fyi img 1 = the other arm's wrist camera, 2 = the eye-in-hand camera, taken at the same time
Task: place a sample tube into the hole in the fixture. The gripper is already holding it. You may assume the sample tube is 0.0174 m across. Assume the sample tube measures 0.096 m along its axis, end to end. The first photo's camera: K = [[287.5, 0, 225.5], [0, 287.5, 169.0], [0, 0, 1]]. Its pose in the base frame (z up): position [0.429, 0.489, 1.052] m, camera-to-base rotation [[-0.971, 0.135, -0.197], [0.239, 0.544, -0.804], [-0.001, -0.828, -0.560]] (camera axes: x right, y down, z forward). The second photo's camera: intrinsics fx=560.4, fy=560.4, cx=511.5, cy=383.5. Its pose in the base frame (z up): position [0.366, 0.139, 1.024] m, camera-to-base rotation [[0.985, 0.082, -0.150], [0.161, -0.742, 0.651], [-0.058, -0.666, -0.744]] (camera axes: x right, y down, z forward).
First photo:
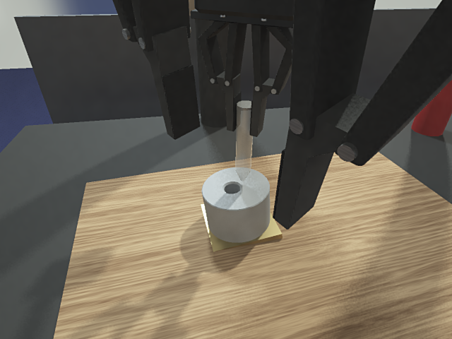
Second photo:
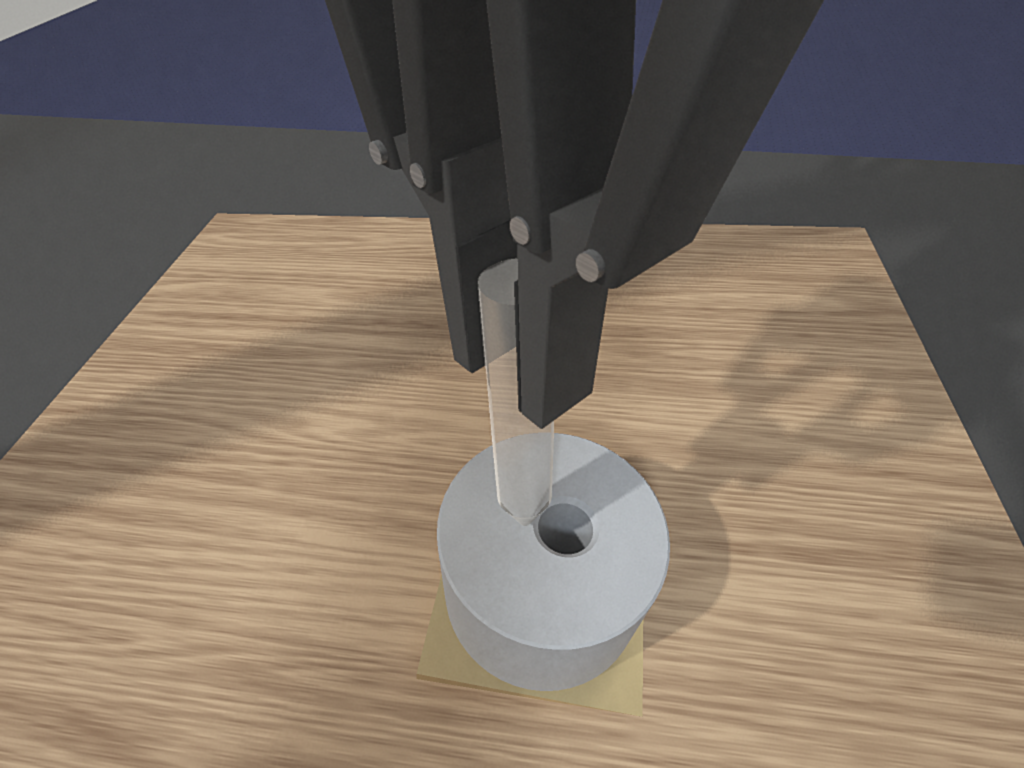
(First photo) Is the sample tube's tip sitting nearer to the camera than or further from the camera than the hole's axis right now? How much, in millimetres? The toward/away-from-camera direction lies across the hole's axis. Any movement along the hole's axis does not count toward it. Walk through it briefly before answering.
The first photo: tip at [242, 180], hole at [232, 187]
The second photo: tip at [525, 520], hole at [566, 525]
Let g be the gap along the axis, d the offset away from the first photo's camera, and s the offset to the right in the first photo
s ≈ 13.1 mm
In the first photo it looks 7.4 mm out along the axis: 0.78 g + 0.63 d - 0.02 s = 7.4
In the second photo it looks -1.8 mm out along the axis: 0.47 g - 0.88 d + 0.1 s = -1.8
Solving: g = 4.9 mm, d = 6.1 mm
=> 6.1 mm further

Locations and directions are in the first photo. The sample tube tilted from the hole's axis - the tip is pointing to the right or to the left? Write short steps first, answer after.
Tip at [242, 180]
50 mm back along its center line: [244, 144]
If it were straight, that would be at [239, 143]
The difference has a component of 4.2 px to the right
At about 0.93 px/mm, that's 4.2 / 0.93 = 4.5 mm
Its tail end leans asin(4.5 / 50) = 5° that way, so its tip points to the left
=> left

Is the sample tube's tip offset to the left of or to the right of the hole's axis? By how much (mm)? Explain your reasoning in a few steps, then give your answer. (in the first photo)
Tip at [242, 180], hole at [232, 187]
Gap along the axis ≈ 4.9 mm
Pushed straight in, it lands at [242, 183]
Its miss has a component of 11.1 px to the right
Scale that way ≈ 0.85 px/mm
Offset = 11.1 / 0.85 = 13.1 mm
=> 13.1 mm right

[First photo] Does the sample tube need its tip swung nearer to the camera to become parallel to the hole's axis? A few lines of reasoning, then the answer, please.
If it were straight, the sample tube would be seen about 52° from end-on
It's seen about 50° from end-on
Its tail end leans 52 - 50 = 2° nearer to the camera, so its tip points further from the camera
=> yes
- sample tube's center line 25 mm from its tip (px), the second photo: [523, 476]
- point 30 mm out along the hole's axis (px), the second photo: [576, 479]
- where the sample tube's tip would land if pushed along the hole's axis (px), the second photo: [524, 526]

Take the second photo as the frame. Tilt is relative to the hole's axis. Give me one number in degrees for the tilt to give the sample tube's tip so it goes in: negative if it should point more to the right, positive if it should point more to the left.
+5°
